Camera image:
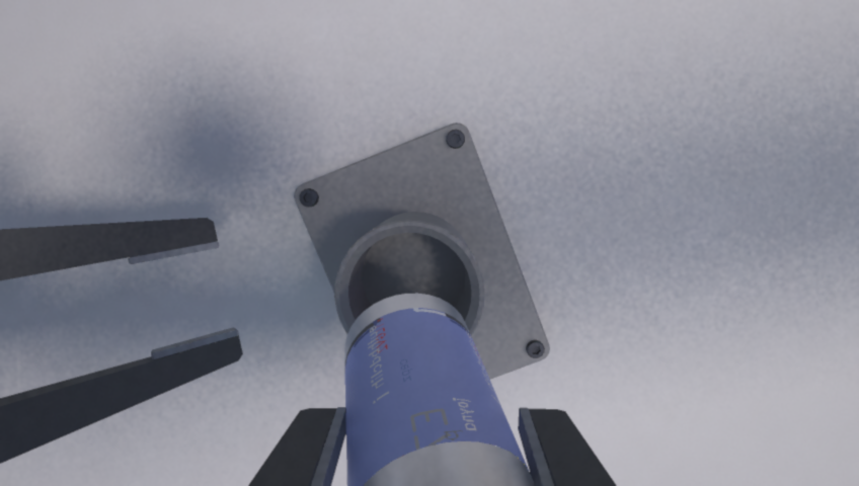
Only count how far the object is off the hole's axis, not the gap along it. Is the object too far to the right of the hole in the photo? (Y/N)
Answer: Y
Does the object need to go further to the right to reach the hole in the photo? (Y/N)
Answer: N
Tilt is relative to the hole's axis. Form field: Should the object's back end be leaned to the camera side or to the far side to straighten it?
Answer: The back end should be leaned 16° to the camera side.
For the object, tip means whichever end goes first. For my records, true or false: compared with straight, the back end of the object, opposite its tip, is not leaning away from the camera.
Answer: False
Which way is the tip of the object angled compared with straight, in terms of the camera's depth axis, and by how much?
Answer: Toward the camera, 16°
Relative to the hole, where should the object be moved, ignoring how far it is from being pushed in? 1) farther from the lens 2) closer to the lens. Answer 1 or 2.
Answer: 2
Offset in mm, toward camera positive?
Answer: -7.7 mm
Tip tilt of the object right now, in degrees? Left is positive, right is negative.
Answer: +14°
